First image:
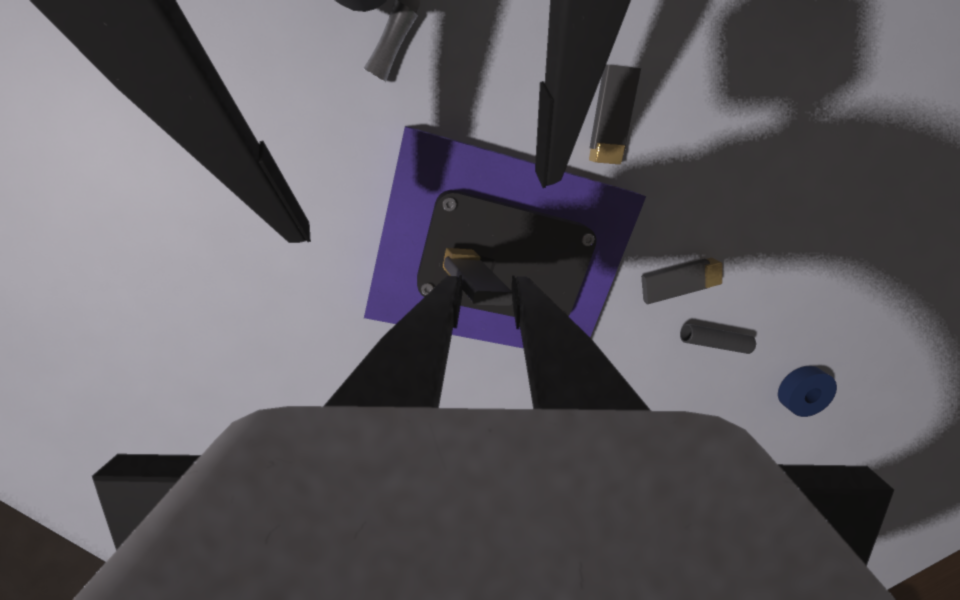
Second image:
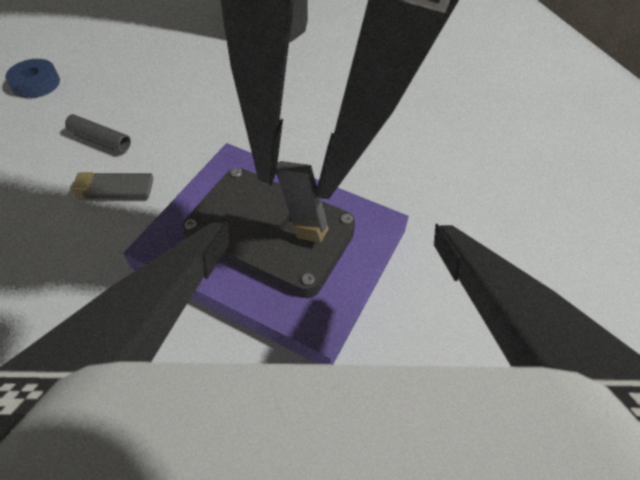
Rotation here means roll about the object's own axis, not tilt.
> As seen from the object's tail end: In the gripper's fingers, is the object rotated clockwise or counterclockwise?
Clockwise
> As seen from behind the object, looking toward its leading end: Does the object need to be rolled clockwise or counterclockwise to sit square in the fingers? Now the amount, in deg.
13 degrees counterclockwise
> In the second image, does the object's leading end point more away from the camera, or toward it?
Away
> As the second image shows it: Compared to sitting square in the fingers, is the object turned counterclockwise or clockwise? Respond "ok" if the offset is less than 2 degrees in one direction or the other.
Clockwise
